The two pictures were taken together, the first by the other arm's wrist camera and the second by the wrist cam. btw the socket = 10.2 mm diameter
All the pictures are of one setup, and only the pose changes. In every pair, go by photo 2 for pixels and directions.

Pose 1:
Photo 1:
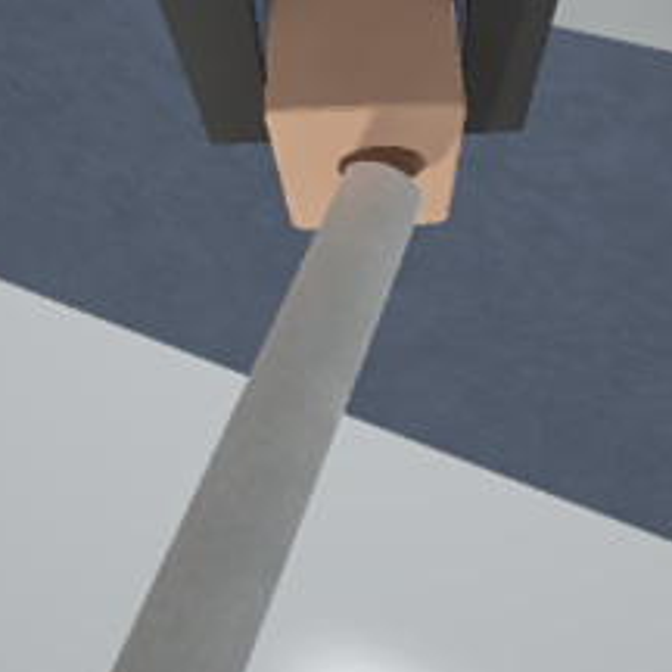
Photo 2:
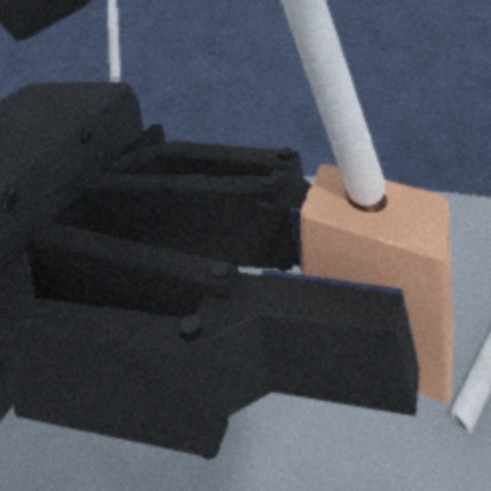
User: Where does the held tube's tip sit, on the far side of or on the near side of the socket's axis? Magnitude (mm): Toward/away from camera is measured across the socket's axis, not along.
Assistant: 0.0 mm
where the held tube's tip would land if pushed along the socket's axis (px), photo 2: (365,197)

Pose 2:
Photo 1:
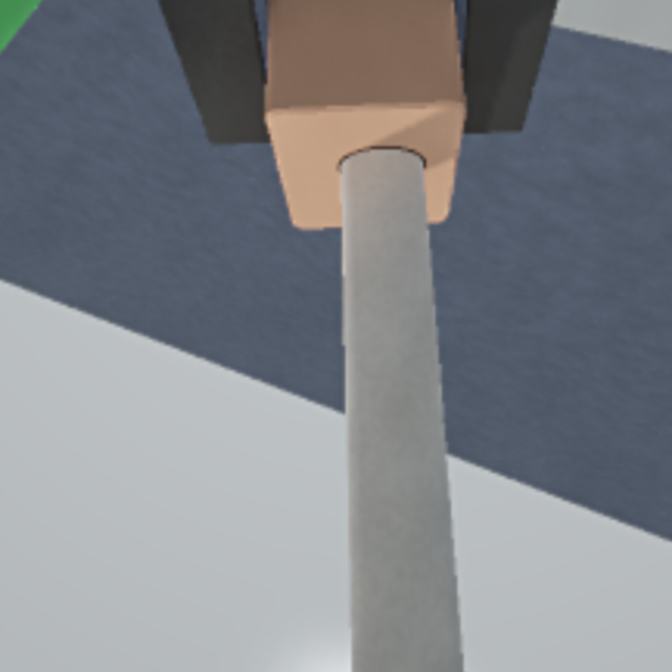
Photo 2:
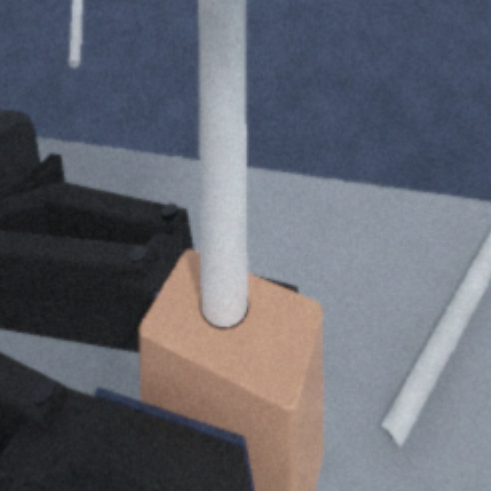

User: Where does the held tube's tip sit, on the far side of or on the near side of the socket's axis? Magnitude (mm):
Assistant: 0.0 mm
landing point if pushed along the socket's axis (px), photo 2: (224,303)

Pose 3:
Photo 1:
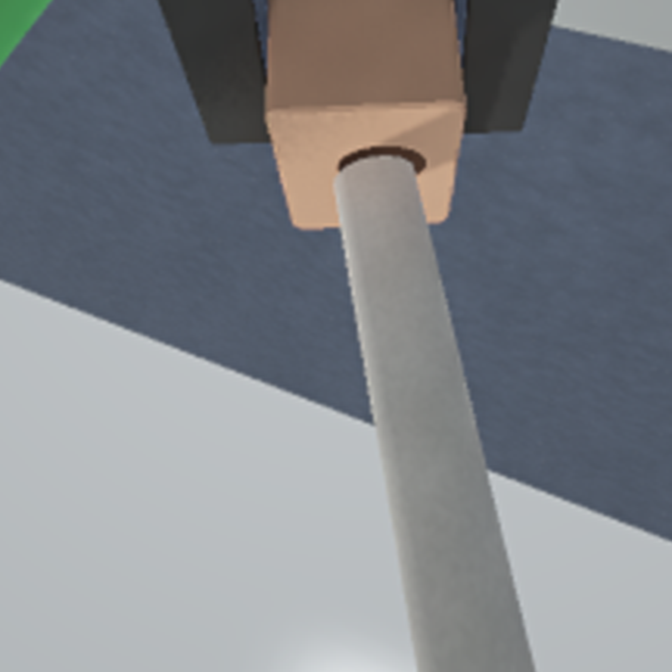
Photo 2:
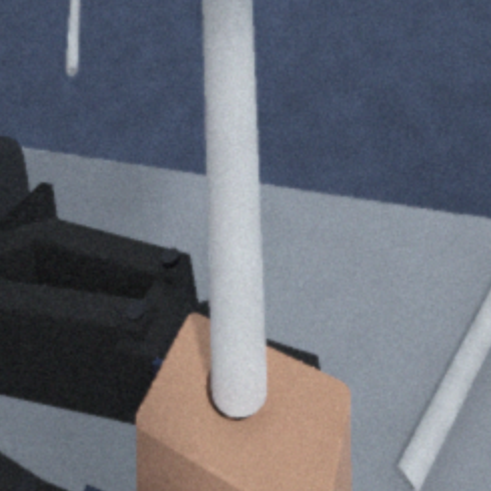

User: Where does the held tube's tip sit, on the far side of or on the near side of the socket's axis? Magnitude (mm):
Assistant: 1.3 mm to the near side
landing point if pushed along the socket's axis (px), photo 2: (239,394)
